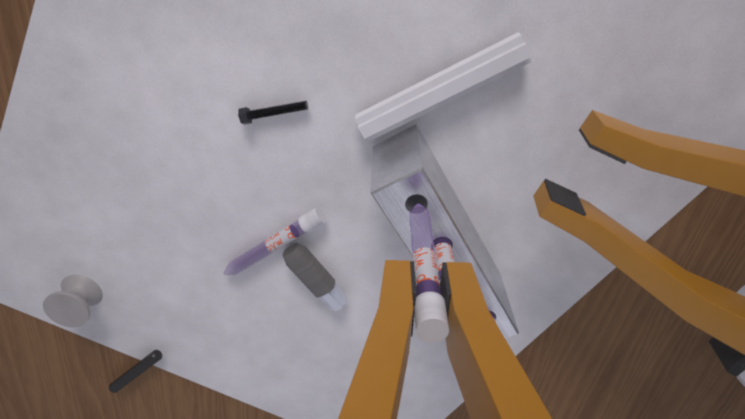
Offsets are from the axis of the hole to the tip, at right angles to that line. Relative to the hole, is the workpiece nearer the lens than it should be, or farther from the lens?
Nearer

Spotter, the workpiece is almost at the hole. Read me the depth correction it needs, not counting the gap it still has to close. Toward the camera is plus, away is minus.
-3.4 mm

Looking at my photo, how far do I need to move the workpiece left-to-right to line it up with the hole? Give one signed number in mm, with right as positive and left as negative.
-0.8 mm

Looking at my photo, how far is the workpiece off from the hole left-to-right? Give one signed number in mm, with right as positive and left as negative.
+0.8 mm
